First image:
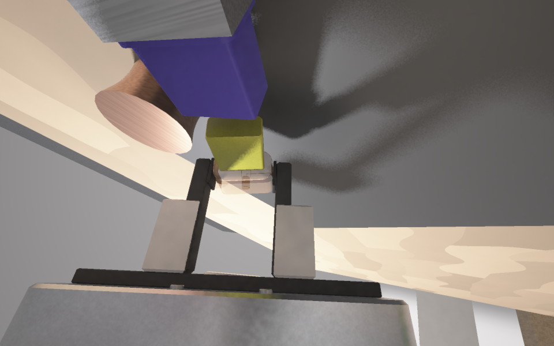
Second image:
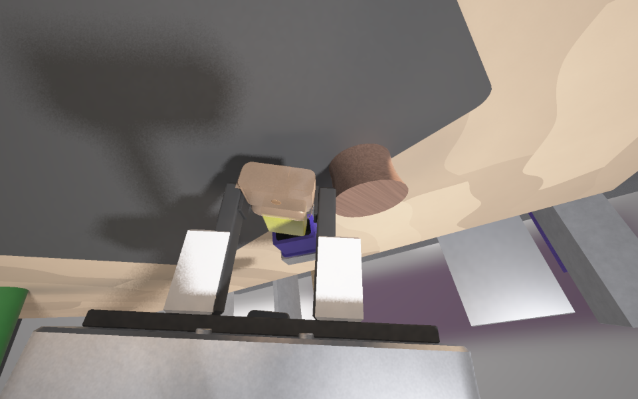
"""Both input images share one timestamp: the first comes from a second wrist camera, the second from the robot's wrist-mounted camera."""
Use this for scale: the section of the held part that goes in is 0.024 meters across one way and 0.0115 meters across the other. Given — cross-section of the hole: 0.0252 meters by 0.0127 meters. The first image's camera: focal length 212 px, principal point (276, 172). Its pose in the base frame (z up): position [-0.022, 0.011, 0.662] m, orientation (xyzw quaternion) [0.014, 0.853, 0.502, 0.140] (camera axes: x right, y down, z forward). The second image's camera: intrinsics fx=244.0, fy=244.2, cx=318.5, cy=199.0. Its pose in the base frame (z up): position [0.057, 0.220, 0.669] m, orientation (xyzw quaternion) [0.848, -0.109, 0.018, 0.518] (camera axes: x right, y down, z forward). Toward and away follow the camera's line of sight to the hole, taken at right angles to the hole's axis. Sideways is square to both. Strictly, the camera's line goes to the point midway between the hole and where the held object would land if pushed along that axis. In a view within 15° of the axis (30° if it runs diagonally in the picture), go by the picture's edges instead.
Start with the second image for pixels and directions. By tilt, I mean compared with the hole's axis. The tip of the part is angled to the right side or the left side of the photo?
It is angled to the left side.
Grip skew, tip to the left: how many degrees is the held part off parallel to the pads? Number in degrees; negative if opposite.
0
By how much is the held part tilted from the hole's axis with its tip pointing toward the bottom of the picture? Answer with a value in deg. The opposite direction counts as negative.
1
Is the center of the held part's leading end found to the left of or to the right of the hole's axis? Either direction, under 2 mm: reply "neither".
neither
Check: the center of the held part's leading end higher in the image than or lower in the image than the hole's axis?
lower
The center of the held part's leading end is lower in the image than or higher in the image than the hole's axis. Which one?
lower
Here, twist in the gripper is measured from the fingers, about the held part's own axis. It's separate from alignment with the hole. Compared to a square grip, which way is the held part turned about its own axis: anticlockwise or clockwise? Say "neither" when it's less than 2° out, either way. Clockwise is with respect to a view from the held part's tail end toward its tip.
clockwise
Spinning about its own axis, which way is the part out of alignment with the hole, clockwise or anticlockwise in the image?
It's out clockwise.
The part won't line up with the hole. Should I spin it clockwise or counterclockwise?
Spin it 16° counterclockwise.
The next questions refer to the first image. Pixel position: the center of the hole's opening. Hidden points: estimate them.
(224, 100)
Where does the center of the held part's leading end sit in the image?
(234, 126)
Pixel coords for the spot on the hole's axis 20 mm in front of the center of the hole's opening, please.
(241, 134)
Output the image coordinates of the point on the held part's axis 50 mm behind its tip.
(246, 178)
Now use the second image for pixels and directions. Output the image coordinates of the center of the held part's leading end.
(288, 226)
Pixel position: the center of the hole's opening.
(292, 229)
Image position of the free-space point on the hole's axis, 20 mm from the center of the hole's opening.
(284, 218)
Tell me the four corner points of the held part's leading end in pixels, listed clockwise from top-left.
(272, 216), (306, 220), (303, 236), (269, 231)
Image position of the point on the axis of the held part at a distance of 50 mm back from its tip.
(279, 187)
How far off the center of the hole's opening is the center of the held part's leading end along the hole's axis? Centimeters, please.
1.22 cm
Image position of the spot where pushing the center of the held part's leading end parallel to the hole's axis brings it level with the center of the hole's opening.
(292, 232)
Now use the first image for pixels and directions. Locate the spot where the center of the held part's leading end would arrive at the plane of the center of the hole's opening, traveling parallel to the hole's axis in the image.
(223, 104)
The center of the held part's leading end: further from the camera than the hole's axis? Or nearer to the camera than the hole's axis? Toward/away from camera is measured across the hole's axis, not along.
nearer
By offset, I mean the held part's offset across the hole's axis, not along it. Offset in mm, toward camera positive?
1.8 mm
